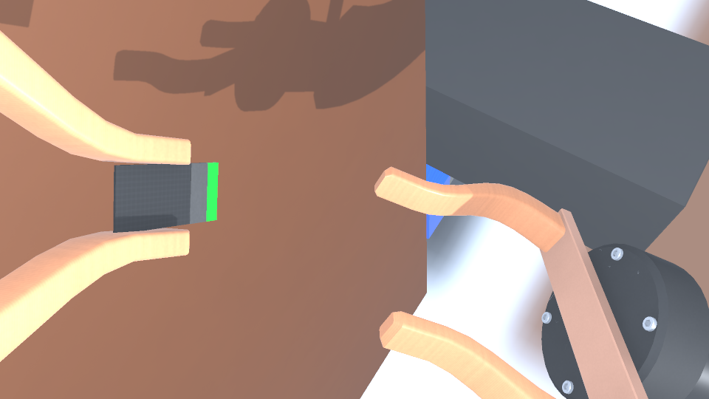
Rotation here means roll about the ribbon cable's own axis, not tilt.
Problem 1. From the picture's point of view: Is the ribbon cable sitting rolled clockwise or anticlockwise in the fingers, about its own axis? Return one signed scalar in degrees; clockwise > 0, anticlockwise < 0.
+5
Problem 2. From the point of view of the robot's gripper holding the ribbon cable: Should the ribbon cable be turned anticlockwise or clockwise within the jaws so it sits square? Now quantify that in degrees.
anticlockwise, 5°
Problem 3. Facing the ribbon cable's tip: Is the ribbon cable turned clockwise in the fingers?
no
